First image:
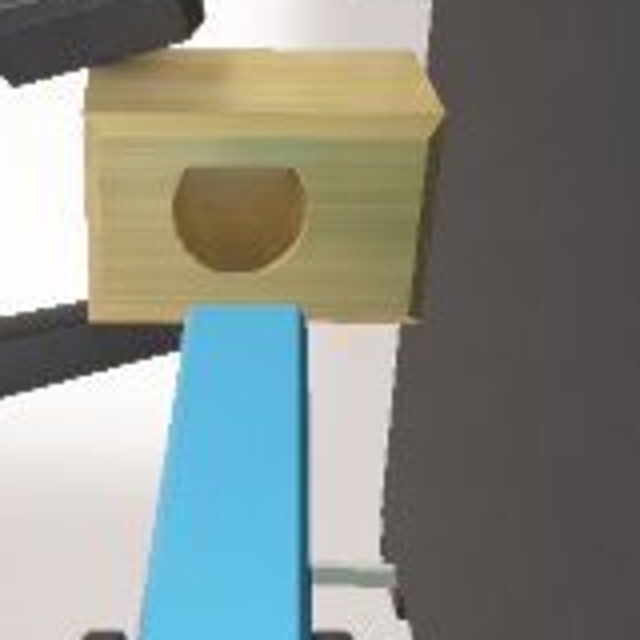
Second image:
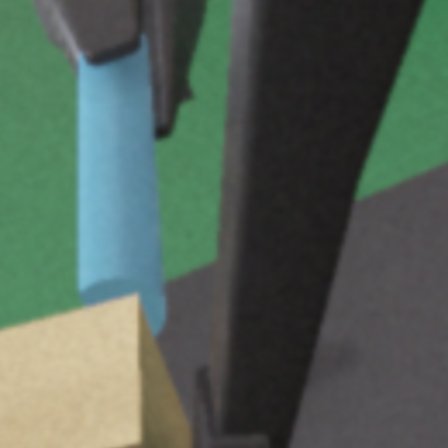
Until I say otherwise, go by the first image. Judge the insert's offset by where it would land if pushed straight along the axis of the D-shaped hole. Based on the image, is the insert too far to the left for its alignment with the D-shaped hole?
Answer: Yes
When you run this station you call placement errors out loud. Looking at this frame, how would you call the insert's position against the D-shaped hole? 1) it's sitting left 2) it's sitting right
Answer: 1
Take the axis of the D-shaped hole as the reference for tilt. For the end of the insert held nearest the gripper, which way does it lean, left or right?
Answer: left
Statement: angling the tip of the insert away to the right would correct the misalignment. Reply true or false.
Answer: false
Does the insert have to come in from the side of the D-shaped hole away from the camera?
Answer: Yes
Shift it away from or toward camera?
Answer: Toward
